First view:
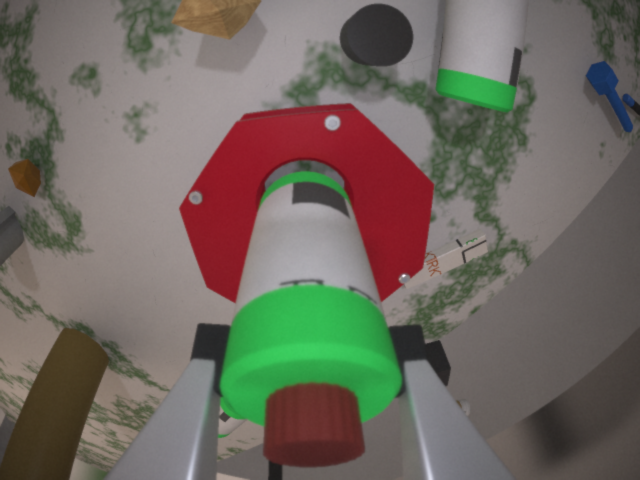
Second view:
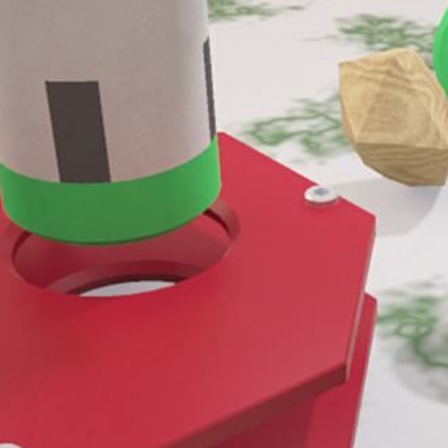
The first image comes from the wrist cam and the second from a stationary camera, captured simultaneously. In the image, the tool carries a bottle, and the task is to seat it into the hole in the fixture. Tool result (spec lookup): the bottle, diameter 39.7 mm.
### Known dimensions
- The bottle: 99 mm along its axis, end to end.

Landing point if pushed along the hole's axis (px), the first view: (304, 205)
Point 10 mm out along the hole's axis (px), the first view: (305, 215)
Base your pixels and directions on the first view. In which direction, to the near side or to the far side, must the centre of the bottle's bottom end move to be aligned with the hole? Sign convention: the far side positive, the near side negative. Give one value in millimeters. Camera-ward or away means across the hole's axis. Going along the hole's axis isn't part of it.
0
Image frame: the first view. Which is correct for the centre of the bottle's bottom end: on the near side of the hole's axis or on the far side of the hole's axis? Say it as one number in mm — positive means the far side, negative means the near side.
0
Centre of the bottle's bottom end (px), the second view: (113, 199)
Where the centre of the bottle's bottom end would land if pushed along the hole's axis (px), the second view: (118, 234)
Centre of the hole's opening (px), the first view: (304, 204)
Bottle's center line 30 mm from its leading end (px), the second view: (93, 41)
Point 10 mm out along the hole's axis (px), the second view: (113, 185)
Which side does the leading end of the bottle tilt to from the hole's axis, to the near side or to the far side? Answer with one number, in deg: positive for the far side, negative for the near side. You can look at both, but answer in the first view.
0
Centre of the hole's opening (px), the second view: (120, 234)
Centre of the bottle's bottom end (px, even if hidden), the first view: (305, 213)
